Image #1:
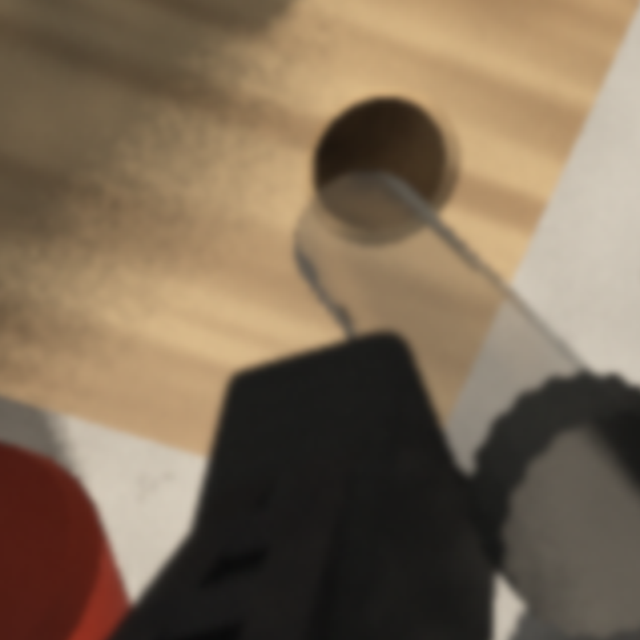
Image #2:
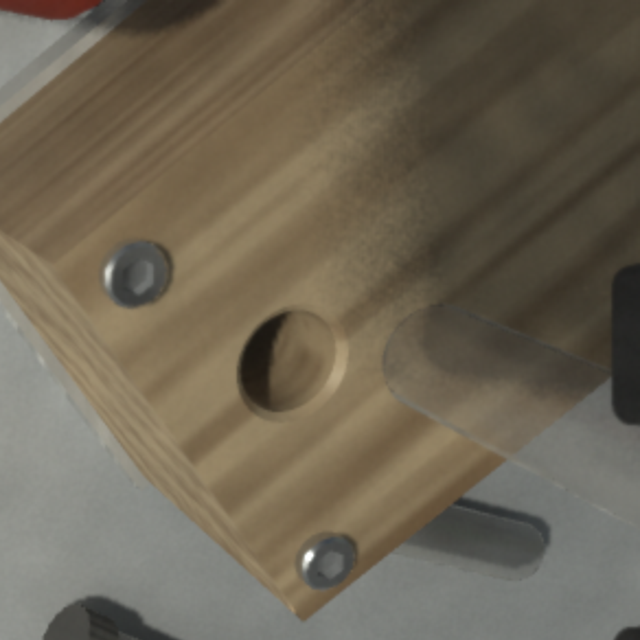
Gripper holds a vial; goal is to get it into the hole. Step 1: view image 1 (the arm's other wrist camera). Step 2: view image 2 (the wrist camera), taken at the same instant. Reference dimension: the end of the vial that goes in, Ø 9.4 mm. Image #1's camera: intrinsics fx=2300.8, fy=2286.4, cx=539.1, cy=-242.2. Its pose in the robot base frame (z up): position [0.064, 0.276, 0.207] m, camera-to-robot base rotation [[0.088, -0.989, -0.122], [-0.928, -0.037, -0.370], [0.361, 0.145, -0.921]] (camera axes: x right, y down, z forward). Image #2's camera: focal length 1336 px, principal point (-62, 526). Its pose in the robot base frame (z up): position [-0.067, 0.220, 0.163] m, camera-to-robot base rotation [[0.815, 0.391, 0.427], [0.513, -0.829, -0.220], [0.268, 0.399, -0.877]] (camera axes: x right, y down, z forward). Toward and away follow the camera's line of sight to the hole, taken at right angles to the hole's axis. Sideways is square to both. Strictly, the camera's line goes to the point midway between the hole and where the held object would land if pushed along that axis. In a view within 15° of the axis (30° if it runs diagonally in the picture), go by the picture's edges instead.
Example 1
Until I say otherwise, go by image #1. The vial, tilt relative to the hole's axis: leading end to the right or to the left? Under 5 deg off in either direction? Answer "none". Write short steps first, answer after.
Leading end at (357, 234)
30 mm back along its center line: (510, 407)
If it were straight, that would be at (514, 416)
The difference has a component of 3.7 px to the left
At about 17.22 px/mm, that's 3.7 / 17.22 = 0.2 mm
Its rear end leans asin(0.2 / 30) = 0° that way
Final answer: none
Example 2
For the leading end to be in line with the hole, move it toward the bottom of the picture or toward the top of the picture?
down
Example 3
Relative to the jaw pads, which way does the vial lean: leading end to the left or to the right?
left
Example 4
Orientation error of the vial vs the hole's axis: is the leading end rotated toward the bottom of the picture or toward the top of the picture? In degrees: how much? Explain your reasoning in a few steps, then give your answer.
Leading end at (357, 234)
30 mm back along its center line: (510, 407)
If it were straight, that would be at (514, 416)
The difference has a component of 10.1 px toward the top of the picture
At about 17.0 px/mm, that's 10.1 / 17.0 = 0.6 mm
Its rear end leans asin(0.6 / 30) = 1° that way, so its leading end points toward the bottom of the picture
Final answer: 1 deg down
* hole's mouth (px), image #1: (383, 167)
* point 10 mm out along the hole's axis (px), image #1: (425, 211)
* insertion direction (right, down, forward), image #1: [-0.36, -0.15, 0.92]
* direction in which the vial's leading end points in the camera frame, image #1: [-0.35, -0.13, 0.93]
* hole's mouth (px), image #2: (292, 364)
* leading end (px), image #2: (424, 352)
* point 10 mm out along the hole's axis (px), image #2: (346, 395)
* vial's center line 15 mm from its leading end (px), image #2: (539, 407)
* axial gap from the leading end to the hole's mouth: 15.2 mm
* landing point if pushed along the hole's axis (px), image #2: (333, 308)
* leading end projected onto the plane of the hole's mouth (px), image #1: (297, 165)
